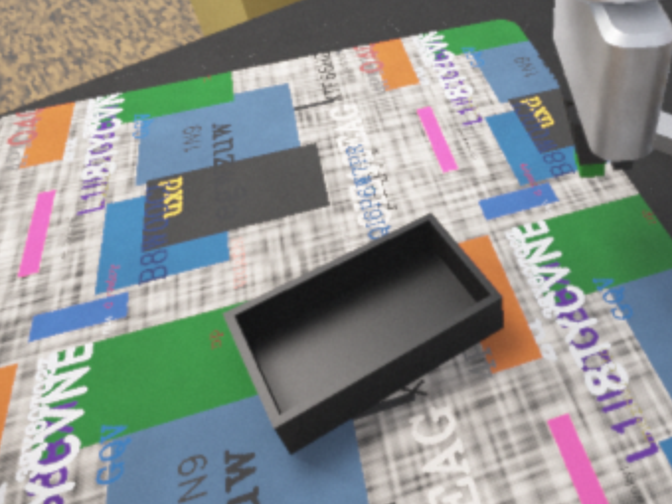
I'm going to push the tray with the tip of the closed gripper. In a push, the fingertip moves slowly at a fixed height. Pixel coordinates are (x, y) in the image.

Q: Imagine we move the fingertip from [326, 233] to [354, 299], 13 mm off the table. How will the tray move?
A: It slides along with almost no turn.
